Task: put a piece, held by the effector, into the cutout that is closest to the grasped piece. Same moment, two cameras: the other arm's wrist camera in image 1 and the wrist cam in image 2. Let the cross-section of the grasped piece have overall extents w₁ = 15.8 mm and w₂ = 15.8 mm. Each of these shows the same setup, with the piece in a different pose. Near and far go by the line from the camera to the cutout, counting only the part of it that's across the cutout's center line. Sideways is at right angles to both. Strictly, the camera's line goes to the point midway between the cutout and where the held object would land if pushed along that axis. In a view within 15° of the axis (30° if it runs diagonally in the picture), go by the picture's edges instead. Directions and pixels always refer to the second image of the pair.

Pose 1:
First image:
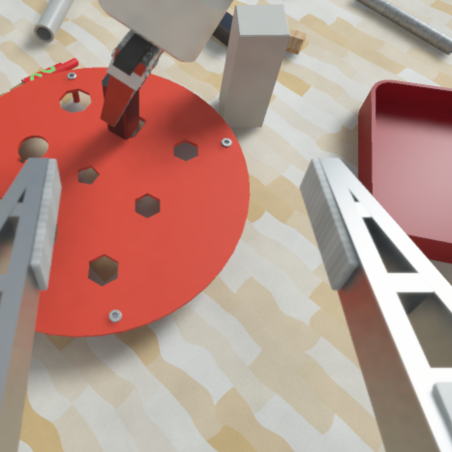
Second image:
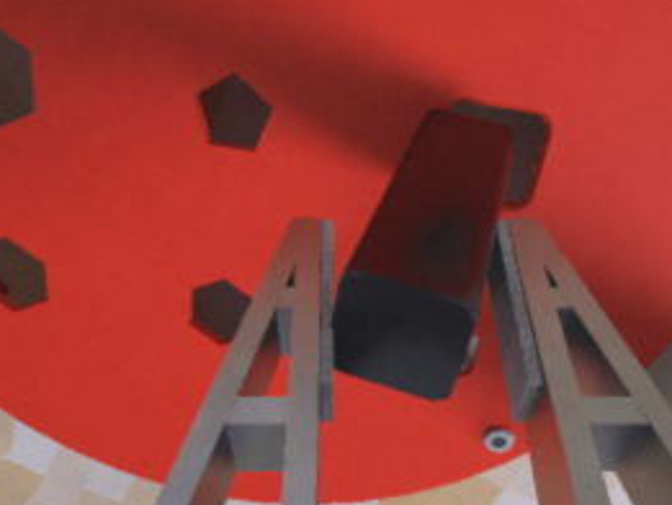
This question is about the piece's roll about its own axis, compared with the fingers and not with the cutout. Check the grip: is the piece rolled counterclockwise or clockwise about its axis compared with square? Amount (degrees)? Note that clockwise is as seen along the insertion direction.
8.1° clockwise
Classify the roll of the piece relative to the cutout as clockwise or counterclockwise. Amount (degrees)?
2.0° clockwise
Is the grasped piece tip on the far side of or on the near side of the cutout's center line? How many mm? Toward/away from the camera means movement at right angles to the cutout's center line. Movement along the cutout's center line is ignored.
2 mm to the near side
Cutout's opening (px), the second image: (489, 157)
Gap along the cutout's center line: 3 mm

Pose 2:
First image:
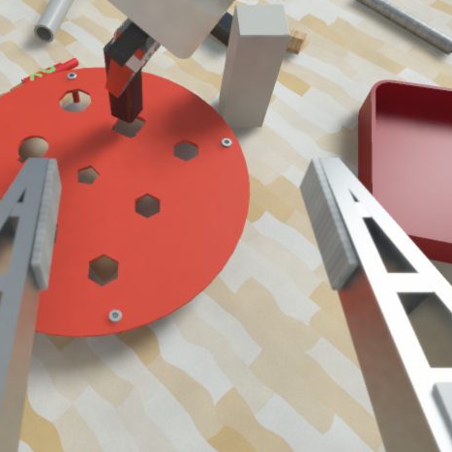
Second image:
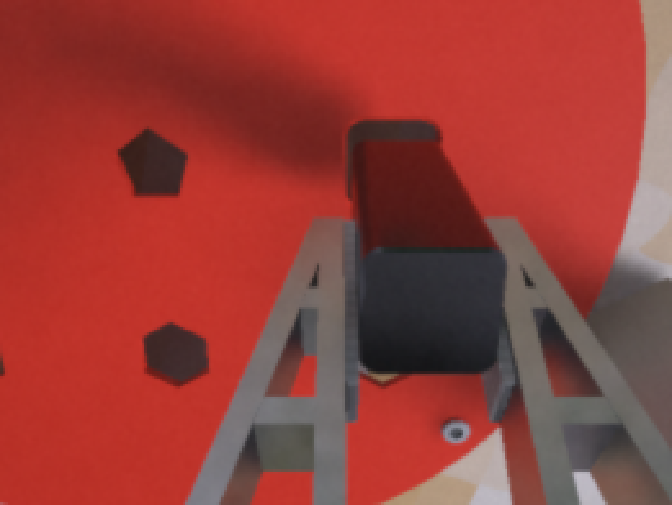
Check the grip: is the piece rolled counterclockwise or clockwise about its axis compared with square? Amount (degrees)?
0.0°
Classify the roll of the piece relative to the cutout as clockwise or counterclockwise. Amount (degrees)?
0.0°
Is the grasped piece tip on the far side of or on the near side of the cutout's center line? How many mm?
0 mm
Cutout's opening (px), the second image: (391, 166)
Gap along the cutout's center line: 12 mm

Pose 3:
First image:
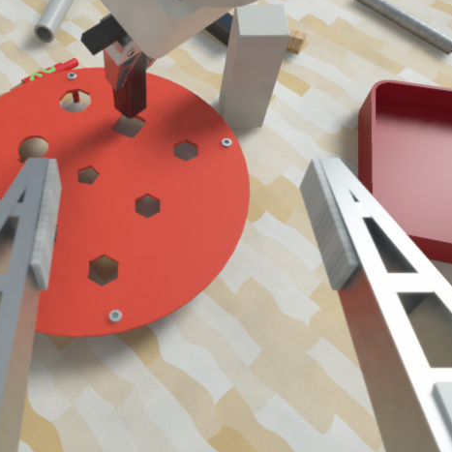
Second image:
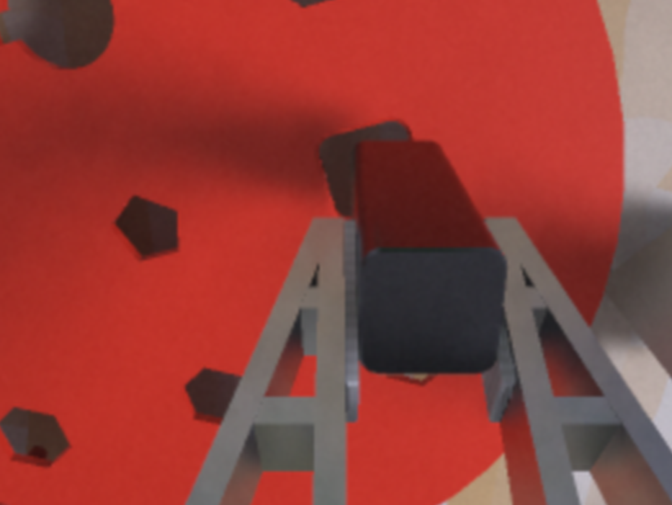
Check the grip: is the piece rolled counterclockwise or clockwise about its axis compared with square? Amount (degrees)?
0.0°
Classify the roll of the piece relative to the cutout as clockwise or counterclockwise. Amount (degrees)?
14.9° clockwise
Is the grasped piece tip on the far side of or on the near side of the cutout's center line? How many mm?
1 mm to the near side
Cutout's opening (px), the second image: (369, 173)
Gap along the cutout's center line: 12 mm

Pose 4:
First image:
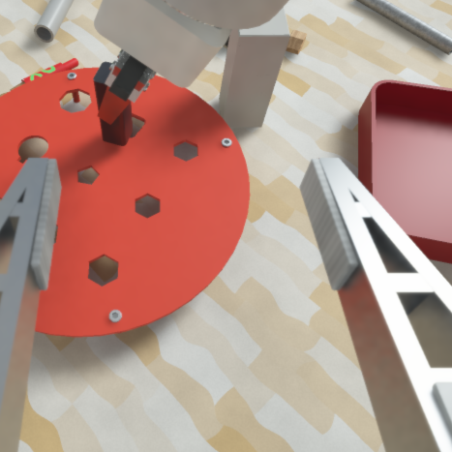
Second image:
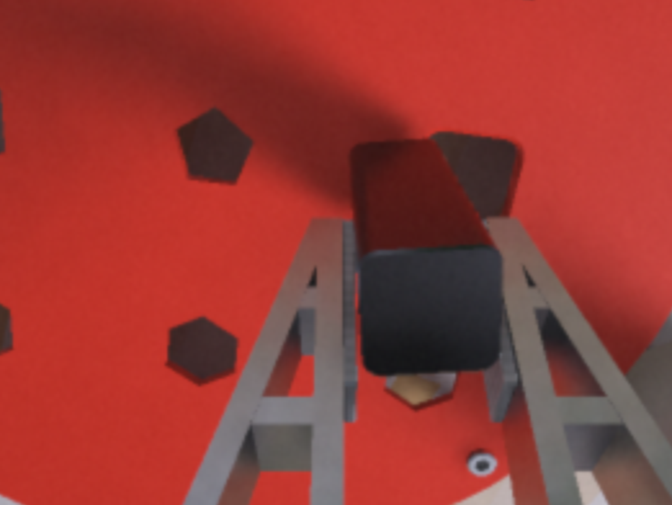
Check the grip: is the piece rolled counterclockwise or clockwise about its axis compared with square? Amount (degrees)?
4.0° counterclockwise
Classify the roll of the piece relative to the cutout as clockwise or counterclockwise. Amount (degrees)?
11.7° counterclockwise
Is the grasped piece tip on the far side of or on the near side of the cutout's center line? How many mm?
6 mm to the near side
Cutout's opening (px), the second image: (465, 183)
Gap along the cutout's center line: 4 mm

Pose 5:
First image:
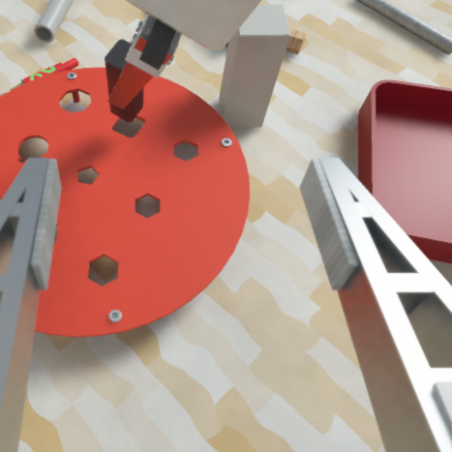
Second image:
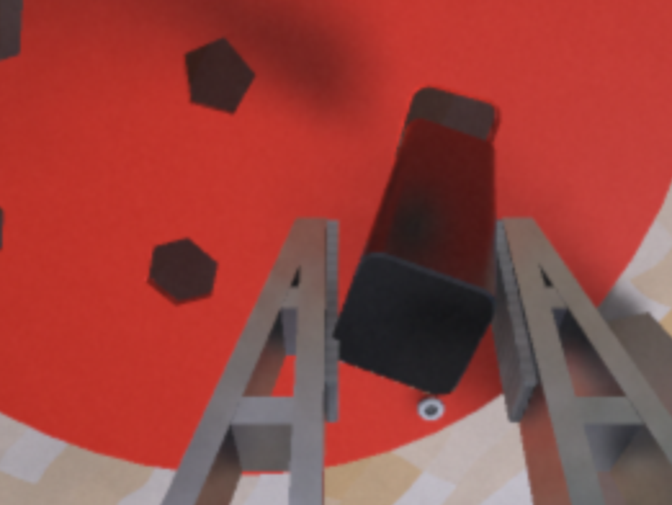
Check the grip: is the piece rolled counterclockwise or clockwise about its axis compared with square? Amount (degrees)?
16.5° clockwise
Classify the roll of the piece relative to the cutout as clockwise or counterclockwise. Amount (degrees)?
2.3° clockwise
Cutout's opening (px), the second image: (445, 138)
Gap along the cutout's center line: 19 mm

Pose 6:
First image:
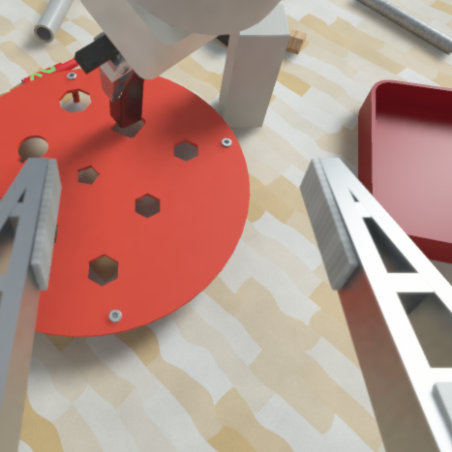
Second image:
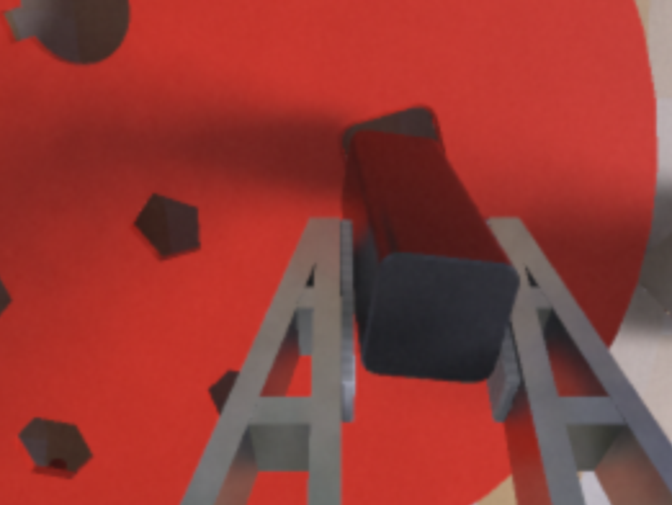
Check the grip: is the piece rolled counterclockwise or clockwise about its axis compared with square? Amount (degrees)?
8.0° clockwise
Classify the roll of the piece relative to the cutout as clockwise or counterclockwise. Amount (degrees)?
24.7° clockwise
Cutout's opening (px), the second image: (395, 161)
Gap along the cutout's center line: 9 mm
